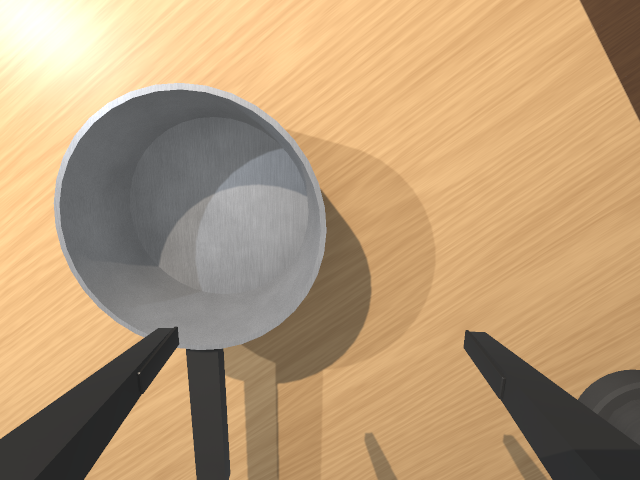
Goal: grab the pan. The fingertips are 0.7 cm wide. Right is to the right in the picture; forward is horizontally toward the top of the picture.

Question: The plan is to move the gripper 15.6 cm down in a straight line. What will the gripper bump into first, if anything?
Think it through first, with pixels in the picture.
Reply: Path of the gripper's tip: (321, 337) to (322, 234)
Height above the table: 17.2 cm to 1.5 cm
Nothing is in the way.
Answer: Nothing
